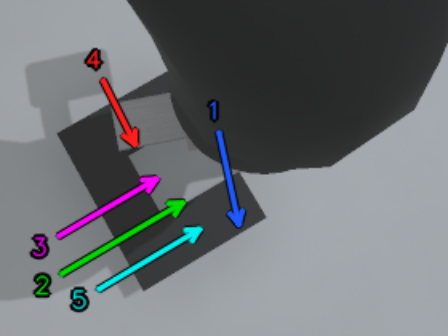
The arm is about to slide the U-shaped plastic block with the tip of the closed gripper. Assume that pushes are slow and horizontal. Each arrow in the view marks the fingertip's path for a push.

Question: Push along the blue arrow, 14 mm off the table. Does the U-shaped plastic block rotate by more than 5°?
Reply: Yes.
